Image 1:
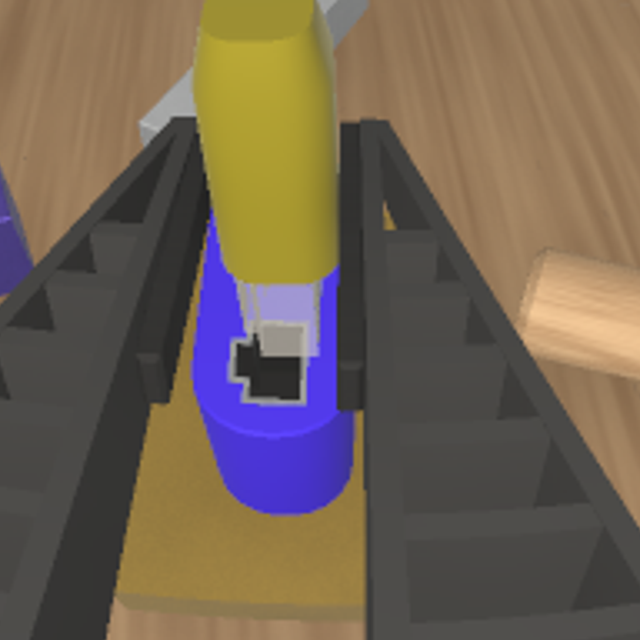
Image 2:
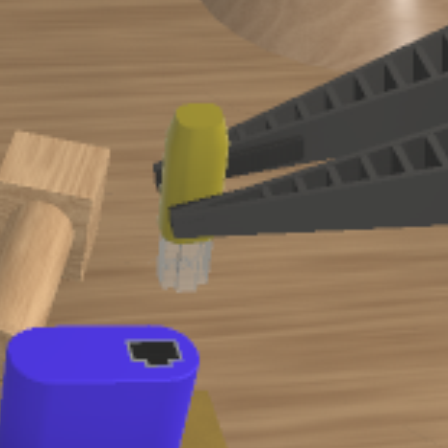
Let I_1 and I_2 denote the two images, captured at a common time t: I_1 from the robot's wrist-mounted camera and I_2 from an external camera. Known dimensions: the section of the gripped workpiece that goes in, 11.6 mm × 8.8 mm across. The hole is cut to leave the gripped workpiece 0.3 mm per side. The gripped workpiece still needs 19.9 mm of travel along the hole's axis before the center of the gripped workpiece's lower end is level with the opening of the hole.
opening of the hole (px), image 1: [276, 361]
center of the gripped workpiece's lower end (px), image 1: [292, 319]
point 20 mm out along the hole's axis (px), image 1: [267, 288]
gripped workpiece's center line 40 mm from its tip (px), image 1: [263, 58]
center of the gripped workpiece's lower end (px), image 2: [181, 278]
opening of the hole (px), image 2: [154, 350]
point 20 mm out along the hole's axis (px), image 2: [167, 286]
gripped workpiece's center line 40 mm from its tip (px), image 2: [197, 137]
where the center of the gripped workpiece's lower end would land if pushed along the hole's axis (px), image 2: [168, 342]
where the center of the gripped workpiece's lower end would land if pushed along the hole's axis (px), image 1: [298, 389]
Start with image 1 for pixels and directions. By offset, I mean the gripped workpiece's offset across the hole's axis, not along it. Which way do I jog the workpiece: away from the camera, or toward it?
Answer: away
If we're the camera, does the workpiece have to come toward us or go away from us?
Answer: away from us
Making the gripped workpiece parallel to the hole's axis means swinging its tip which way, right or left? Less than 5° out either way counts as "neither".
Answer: neither
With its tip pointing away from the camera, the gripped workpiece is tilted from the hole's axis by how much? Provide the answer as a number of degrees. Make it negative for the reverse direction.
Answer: -6
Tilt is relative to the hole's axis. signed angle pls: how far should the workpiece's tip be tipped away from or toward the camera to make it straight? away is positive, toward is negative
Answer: +6°
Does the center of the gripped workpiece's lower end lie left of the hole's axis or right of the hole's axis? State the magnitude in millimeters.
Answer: right, 2.7 mm
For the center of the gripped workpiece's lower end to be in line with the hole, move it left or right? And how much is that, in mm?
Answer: left, 2.7 mm
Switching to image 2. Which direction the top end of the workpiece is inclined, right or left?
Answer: It is inclined to the left.
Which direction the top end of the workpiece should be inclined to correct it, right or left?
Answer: It should be inclined to the right.
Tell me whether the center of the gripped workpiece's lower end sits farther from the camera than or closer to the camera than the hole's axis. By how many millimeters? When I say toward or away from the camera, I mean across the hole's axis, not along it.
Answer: farther, 4.5 mm
